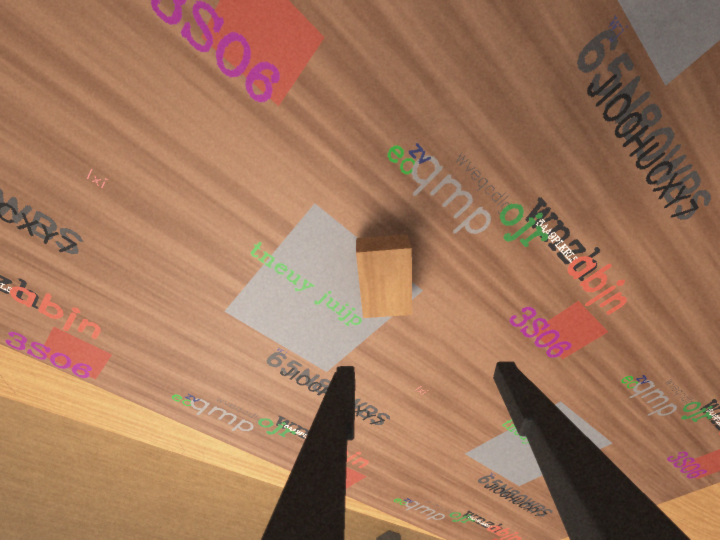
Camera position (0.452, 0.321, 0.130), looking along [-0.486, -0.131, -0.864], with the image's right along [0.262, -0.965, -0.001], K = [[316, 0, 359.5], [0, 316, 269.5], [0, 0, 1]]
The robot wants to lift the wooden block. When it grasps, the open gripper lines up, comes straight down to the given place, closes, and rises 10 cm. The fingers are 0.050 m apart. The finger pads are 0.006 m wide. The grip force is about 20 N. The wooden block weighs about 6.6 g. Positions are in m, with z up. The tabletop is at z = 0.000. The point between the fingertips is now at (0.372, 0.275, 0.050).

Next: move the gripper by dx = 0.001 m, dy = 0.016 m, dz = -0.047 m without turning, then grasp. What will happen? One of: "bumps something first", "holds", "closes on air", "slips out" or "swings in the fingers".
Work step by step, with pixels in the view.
Open fingertips: (324, 289) and (429, 286)
Their height above the table: 0.003 m
Way in: clear.
The fingers overlap it by 0.011 m from their tips.
Width at the pads: 0.022 m
Once gripped, the pads press on it head-on.
Weight: about 6.6 g
Center of mass: (384, 277), 0.008 m horizontally from the middle of where it's gripped
The pads can hold that.
Answer: holds
